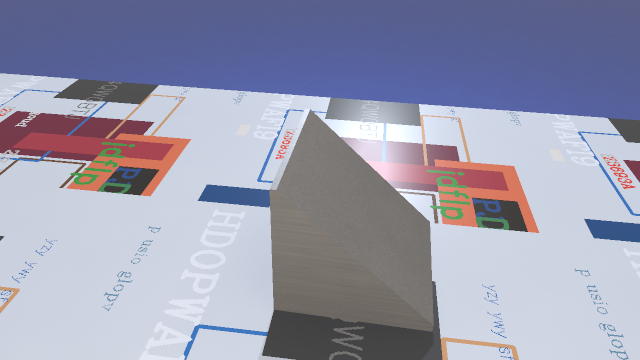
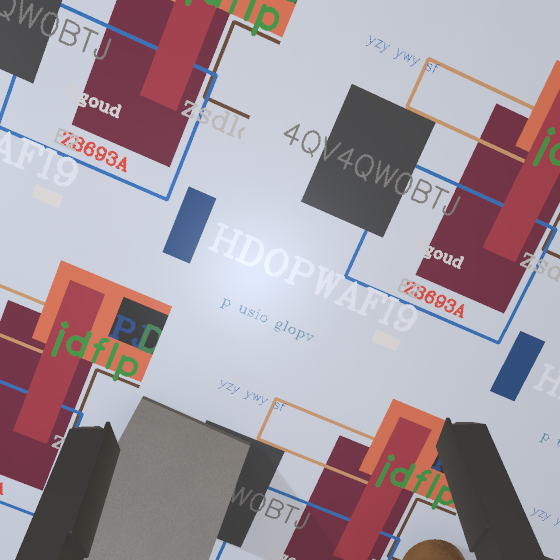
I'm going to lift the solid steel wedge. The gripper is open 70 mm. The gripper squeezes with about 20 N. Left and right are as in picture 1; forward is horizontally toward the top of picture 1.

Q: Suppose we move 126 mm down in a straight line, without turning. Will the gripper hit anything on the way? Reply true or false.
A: true
